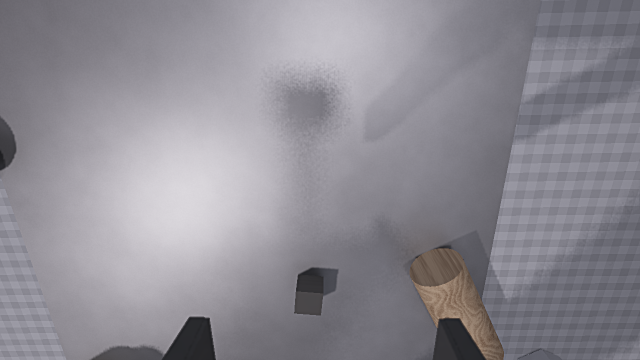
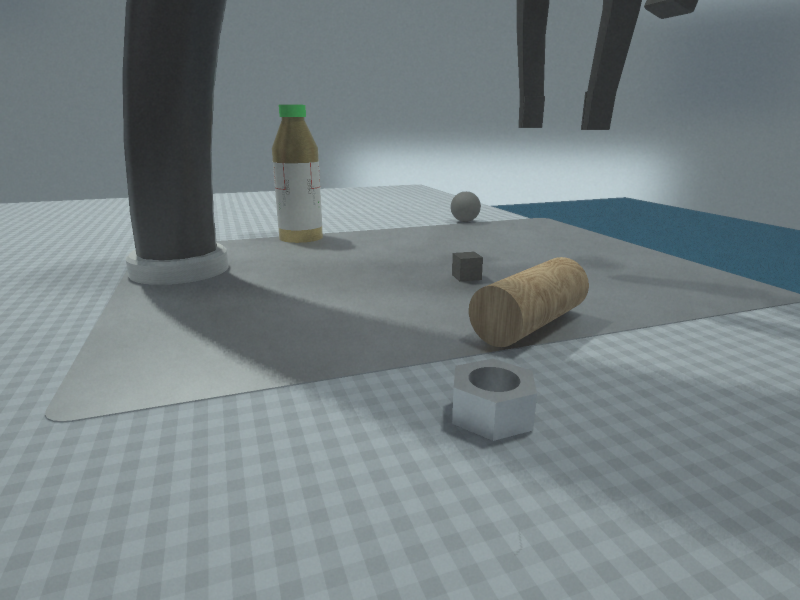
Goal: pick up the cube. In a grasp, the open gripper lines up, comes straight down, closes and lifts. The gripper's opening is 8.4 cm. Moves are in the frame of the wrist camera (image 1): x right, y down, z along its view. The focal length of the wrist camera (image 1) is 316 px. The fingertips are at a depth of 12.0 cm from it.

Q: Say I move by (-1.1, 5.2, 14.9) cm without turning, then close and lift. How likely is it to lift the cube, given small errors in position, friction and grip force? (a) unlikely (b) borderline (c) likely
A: b
